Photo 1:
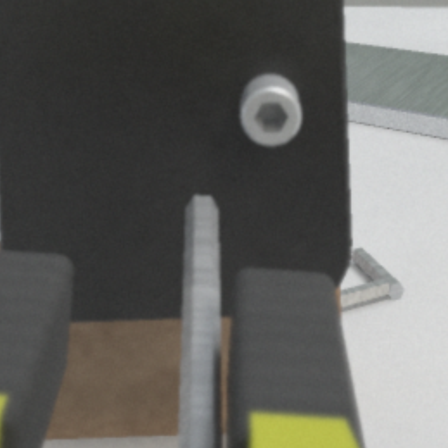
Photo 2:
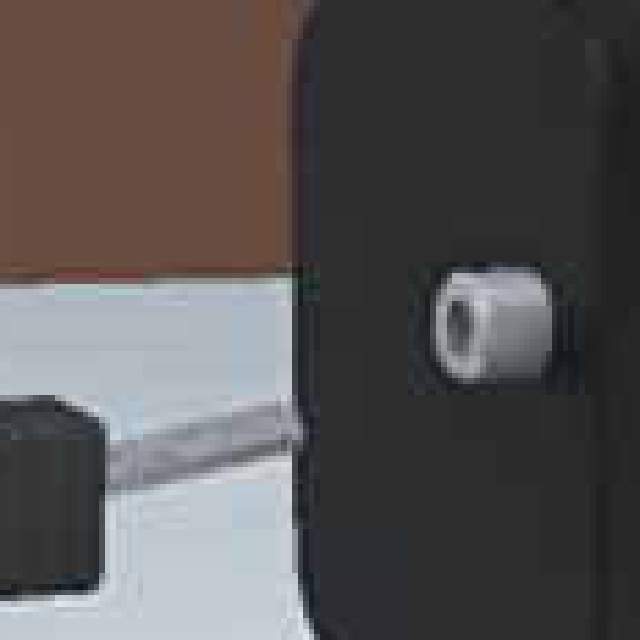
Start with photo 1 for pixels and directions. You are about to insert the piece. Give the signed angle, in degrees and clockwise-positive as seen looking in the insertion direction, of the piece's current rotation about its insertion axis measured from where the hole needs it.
+6°

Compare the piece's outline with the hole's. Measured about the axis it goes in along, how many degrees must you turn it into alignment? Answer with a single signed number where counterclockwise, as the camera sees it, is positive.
+6 degrees

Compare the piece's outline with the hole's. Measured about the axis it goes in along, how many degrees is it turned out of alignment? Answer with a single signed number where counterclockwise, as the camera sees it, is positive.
-6 degrees

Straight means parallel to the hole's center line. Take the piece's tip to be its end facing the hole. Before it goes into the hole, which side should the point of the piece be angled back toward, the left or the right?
It should be angled back toward the right.

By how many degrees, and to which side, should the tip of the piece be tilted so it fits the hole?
2° to the right

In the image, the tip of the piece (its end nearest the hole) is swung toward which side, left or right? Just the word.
left

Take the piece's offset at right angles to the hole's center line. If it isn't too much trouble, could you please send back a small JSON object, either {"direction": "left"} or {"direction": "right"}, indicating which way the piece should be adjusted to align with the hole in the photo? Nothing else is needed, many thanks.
{"direction": "right"}

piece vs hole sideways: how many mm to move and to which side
9 mm, right

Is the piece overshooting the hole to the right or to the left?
left

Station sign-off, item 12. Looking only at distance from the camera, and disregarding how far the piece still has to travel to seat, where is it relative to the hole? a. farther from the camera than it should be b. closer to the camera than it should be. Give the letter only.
a

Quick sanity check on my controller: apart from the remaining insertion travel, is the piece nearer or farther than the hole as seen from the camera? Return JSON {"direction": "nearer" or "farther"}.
{"direction": "farther"}

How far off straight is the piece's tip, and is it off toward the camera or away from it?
9°, toward the camera

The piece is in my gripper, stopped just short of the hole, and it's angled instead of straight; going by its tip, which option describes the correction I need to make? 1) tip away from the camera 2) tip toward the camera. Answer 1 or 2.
1

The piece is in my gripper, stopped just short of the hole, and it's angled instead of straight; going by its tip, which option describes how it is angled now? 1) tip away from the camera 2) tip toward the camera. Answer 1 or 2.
2
